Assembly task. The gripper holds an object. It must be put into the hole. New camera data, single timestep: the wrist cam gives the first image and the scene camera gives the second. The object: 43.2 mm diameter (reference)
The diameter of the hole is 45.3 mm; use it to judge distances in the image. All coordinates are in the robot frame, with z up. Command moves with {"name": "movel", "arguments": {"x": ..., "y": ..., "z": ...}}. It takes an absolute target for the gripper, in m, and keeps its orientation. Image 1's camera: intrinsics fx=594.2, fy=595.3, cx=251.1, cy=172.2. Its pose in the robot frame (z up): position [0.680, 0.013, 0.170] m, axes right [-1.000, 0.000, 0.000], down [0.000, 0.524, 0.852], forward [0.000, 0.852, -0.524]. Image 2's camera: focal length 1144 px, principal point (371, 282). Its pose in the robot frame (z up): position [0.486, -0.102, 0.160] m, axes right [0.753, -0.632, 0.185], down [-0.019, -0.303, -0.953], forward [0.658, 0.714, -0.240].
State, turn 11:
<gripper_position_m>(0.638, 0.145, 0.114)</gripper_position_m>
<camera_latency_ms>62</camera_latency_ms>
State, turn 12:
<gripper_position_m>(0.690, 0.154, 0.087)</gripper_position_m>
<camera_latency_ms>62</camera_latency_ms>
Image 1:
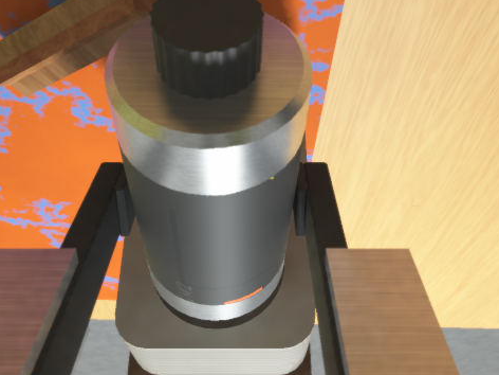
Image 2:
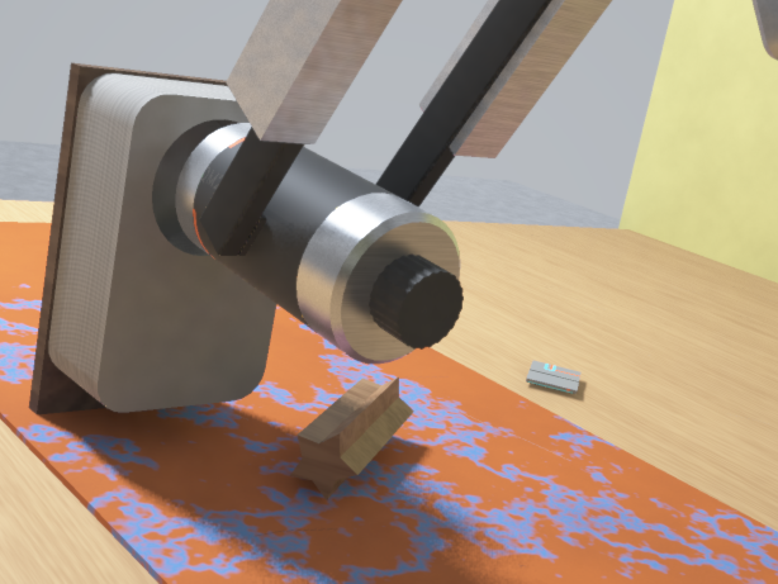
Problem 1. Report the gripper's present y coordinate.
0.154 m
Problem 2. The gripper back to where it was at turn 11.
{"name": "movel", "arguments": {"x": 0.638, "y": 0.145, "z": 0.114}}
